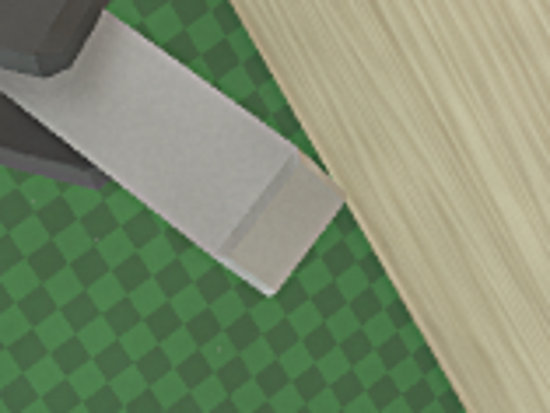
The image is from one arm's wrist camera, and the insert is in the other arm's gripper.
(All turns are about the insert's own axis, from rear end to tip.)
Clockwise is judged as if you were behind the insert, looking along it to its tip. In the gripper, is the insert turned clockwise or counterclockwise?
Clockwise
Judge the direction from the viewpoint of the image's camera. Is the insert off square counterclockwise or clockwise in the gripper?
Counterclockwise
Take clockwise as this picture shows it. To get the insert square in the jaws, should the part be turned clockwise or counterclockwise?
Clockwise
